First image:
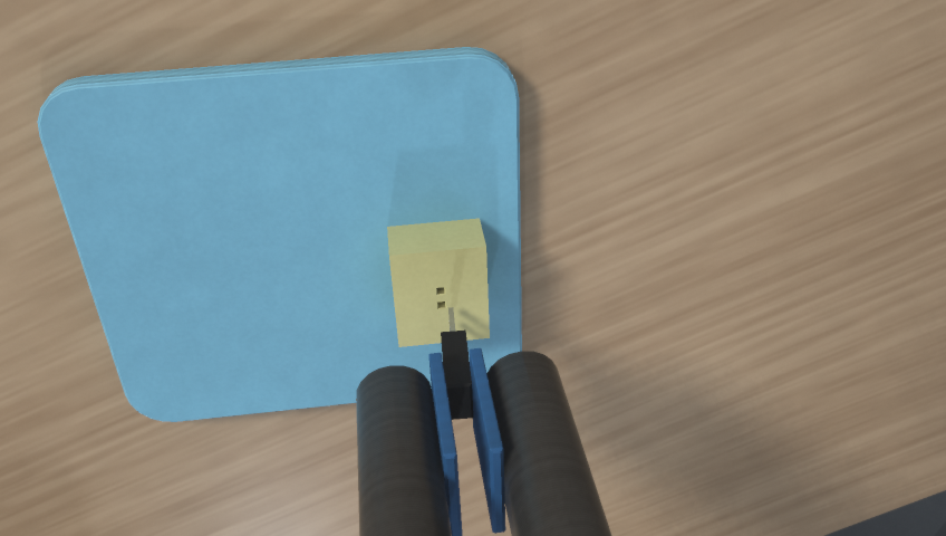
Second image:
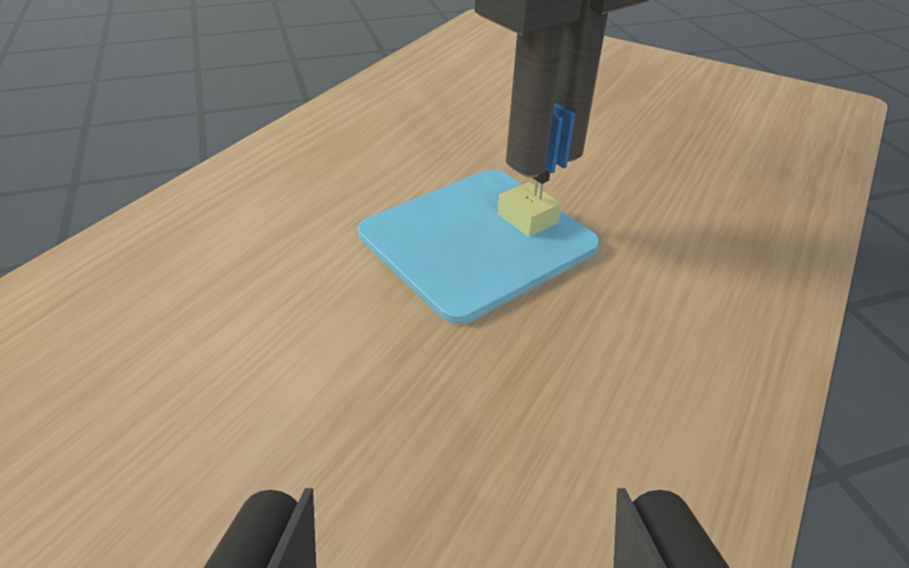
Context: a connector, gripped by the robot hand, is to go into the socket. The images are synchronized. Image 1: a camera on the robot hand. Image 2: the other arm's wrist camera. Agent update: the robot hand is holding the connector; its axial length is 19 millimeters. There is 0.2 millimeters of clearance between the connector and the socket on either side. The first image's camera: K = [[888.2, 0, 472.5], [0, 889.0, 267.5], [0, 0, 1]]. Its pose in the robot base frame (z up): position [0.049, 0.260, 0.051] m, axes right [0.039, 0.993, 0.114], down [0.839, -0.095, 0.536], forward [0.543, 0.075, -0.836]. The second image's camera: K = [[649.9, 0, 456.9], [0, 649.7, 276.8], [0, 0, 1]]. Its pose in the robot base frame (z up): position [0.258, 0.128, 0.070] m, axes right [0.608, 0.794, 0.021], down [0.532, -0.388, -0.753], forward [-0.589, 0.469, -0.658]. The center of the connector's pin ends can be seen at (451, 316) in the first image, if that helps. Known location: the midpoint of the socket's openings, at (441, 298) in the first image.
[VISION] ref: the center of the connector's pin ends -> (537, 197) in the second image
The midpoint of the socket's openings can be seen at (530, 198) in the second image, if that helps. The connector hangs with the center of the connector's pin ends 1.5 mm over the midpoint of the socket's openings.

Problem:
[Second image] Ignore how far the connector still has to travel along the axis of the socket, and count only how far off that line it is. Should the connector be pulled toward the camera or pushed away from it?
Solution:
pushed
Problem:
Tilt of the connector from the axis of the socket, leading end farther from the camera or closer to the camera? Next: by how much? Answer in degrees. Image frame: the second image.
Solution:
Farther, 2°
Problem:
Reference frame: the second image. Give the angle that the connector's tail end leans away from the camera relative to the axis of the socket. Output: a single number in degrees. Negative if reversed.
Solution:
-2
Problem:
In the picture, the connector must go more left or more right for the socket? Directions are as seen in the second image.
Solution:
More left
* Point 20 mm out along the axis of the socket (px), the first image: (454, 385)
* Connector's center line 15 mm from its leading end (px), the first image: (457, 381)
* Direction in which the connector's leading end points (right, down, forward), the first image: [-0.08, -0.54, 0.84]
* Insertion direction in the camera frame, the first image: [-0.11, -0.54, 0.84]
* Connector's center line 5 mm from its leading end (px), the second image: (538, 185)
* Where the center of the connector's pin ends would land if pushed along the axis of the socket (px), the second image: (537, 200)
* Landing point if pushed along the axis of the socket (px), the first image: (450, 310)
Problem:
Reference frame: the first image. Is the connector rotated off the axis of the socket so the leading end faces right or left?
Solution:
Right
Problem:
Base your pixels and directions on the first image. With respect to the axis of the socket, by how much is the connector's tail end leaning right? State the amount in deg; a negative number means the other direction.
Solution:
-2
